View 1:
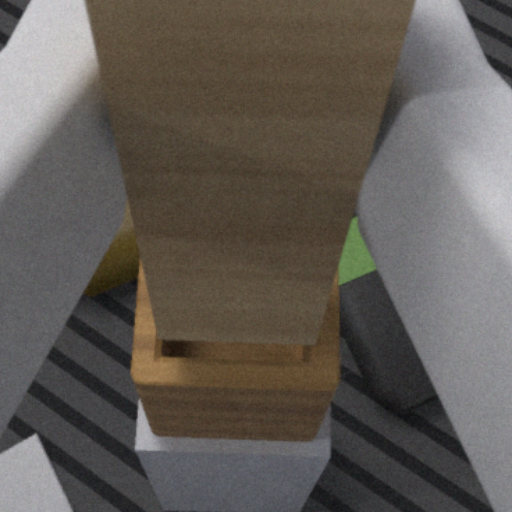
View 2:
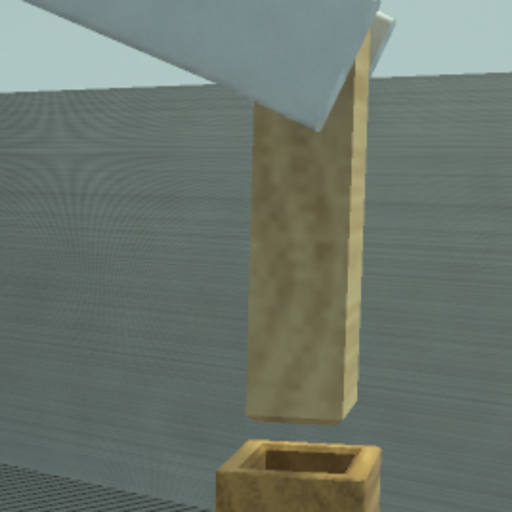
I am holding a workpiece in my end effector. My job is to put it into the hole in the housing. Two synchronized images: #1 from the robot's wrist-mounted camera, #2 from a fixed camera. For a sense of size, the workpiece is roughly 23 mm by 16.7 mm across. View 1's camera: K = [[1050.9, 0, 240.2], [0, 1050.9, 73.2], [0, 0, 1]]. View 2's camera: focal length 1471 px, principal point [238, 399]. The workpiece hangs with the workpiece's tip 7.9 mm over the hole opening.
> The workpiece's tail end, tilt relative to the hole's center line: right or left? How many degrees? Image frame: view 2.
0 degrees
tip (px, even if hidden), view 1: [238, 289]
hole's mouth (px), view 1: [237, 303]
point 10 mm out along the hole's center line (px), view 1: [238, 284]
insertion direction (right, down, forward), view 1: [-0.01, 0.48, 0.88]
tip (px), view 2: [303, 414]
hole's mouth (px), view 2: [302, 457]
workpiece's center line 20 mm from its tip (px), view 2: [306, 302]
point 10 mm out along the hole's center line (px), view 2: [303, 402]
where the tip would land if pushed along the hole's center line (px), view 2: [302, 458]
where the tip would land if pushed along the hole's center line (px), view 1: [238, 304]
